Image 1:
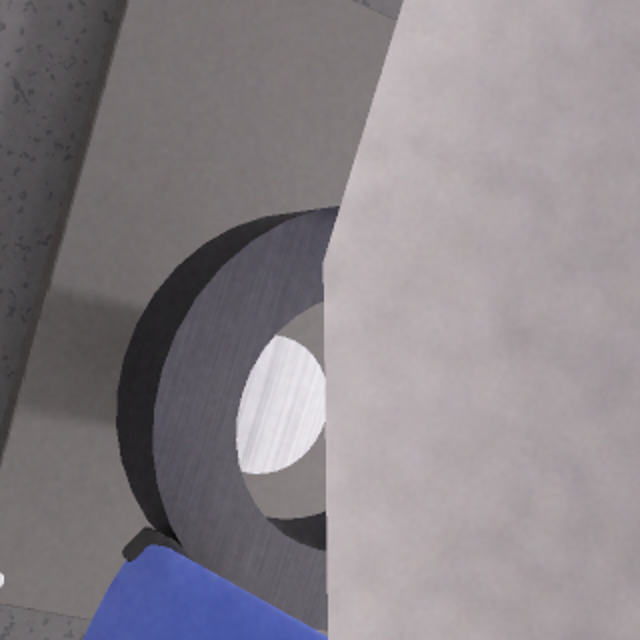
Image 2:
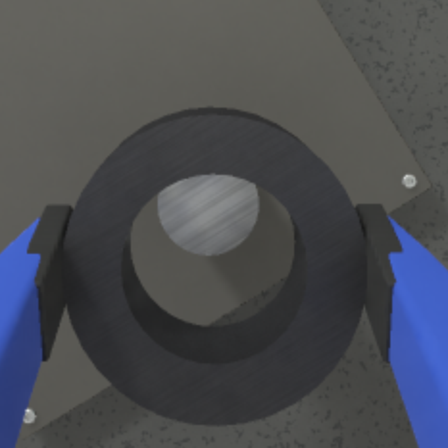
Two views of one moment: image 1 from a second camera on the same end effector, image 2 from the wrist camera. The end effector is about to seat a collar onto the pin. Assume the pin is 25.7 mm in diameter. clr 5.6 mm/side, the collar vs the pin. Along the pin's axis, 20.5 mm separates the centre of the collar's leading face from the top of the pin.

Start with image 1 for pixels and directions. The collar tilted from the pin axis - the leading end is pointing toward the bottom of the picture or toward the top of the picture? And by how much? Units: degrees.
1 degree down

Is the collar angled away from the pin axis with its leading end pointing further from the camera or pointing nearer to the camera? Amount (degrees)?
0 degrees

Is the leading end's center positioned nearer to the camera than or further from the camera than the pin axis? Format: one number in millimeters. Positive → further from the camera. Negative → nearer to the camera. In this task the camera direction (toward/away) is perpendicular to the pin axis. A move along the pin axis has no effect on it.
-4

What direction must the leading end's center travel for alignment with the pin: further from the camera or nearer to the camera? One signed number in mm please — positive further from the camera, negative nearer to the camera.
4
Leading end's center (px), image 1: (298, 407)
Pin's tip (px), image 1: (264, 405)
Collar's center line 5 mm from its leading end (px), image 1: (312, 411)
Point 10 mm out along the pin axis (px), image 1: (288, 414)
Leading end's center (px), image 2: (212, 242)
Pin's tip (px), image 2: (208, 203)
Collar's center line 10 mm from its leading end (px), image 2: (213, 255)
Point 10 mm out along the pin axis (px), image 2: (209, 212)
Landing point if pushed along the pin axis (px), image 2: (209, 221)
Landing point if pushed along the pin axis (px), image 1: (248, 389)
